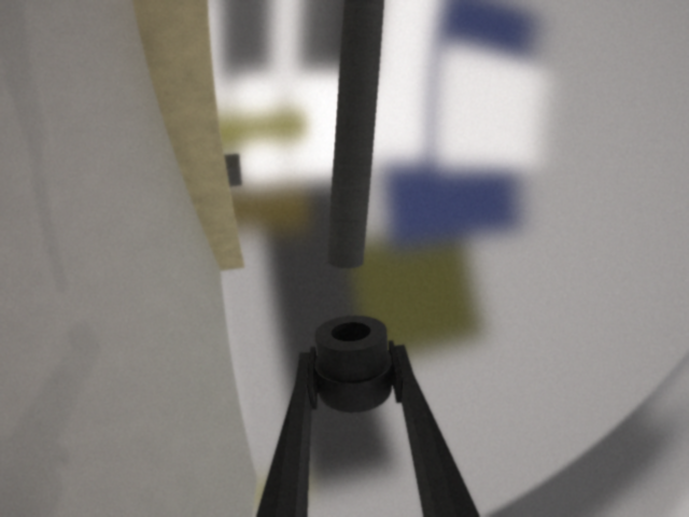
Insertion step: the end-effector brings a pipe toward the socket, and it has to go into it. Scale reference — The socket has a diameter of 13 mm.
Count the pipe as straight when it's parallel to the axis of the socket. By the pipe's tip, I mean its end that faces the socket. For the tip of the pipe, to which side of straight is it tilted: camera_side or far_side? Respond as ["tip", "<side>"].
["tip", "far_side"]
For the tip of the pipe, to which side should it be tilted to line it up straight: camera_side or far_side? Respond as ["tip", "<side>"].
["tip", "camera_side"]
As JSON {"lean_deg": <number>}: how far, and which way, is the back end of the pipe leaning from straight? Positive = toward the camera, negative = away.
{"lean_deg": 6}
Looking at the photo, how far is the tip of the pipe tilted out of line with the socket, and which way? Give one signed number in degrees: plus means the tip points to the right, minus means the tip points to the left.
-8°
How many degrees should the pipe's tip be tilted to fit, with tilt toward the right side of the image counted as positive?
8°
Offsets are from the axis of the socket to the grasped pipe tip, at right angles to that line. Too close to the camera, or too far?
Too close.
